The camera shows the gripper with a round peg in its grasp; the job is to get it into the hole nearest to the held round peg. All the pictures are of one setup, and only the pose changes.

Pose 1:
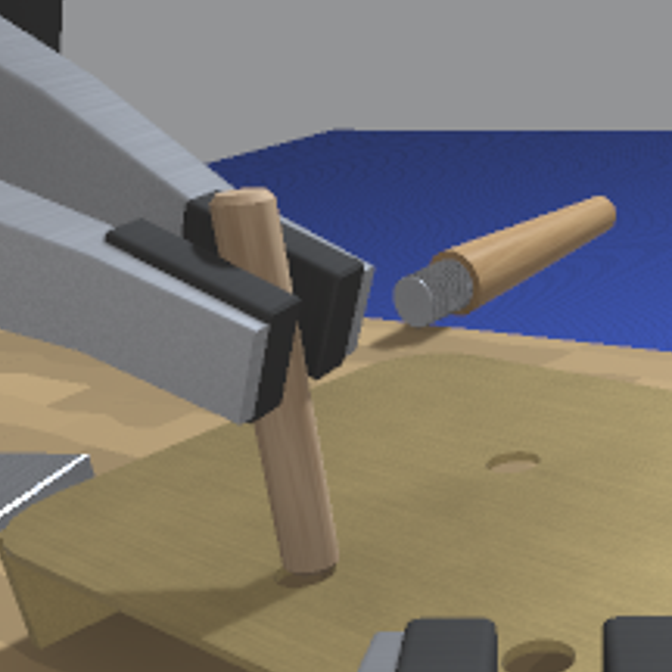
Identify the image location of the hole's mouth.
[304, 572]

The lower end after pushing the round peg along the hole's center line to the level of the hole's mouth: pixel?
[312, 569]

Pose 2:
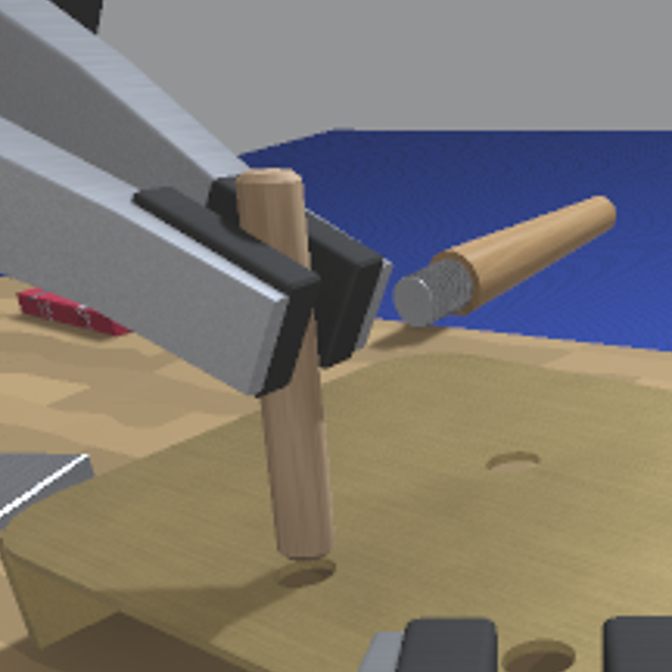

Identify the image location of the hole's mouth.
[304, 572]

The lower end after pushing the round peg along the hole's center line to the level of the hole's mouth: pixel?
[310, 568]

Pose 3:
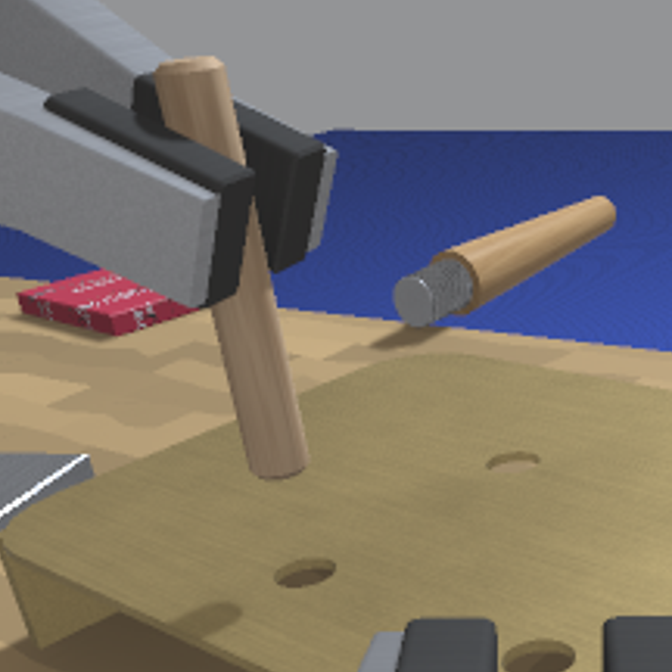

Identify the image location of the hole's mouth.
[304, 572]

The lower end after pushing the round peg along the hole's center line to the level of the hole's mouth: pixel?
[304, 572]

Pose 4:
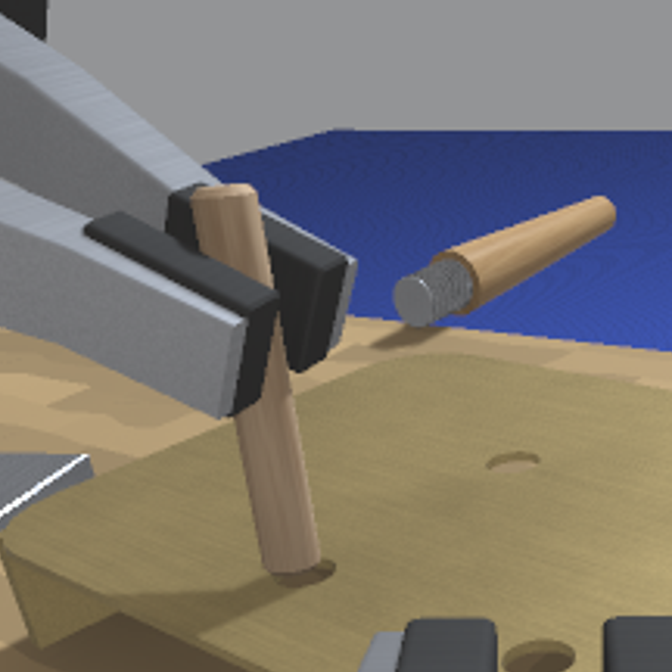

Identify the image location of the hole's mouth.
[304, 572]

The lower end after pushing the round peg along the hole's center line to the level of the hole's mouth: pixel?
[295, 576]

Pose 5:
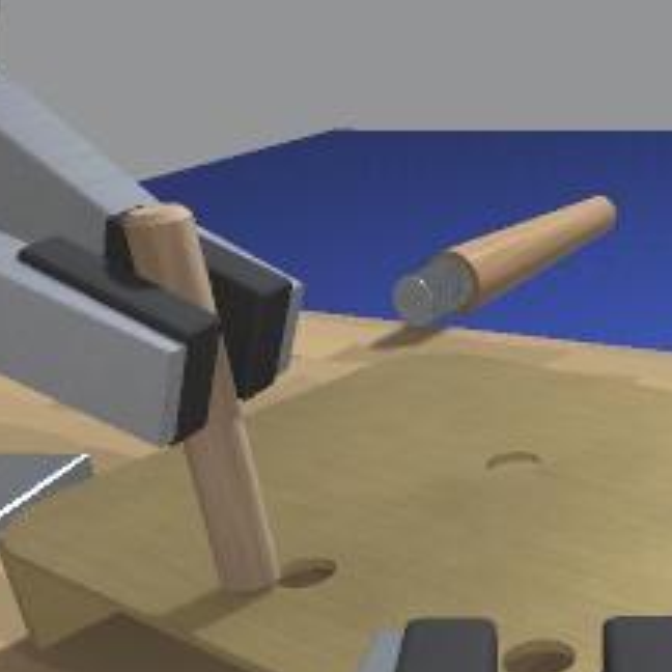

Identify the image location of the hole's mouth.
[304, 572]

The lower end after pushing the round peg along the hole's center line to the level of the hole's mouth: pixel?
[252, 587]

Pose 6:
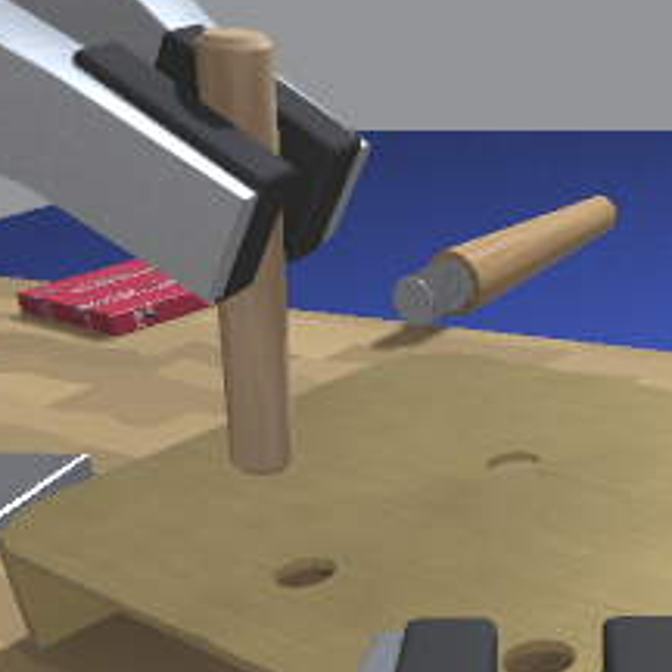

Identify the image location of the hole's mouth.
[304, 572]

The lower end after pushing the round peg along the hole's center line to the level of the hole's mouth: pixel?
[293, 592]

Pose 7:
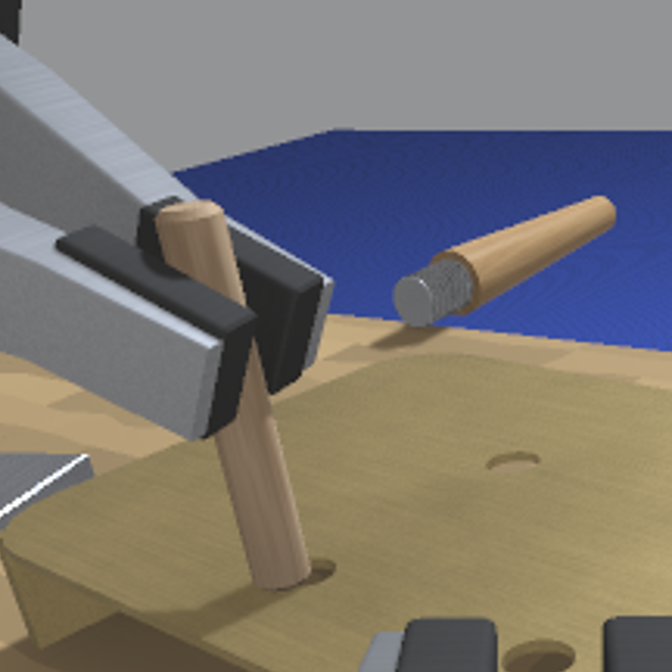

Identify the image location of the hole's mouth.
[304, 572]

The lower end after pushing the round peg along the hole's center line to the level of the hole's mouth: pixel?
[284, 582]

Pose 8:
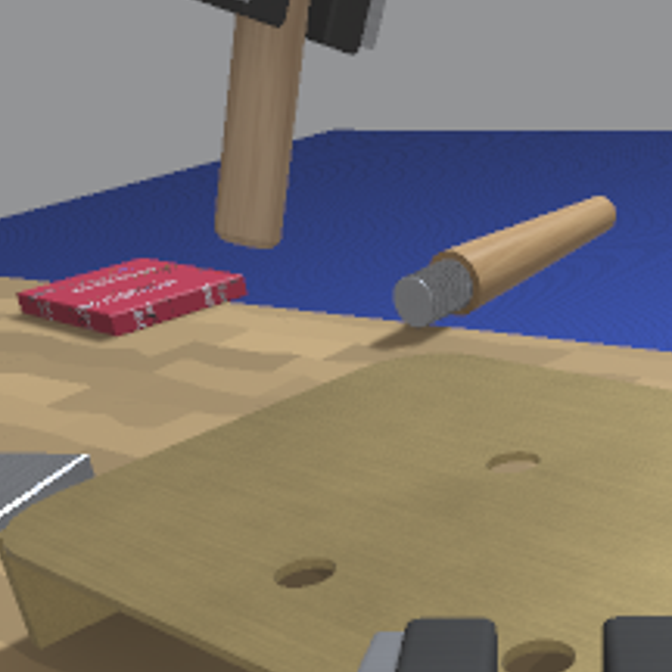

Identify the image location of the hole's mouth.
[304, 572]

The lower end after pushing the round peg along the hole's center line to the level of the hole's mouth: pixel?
[317, 561]
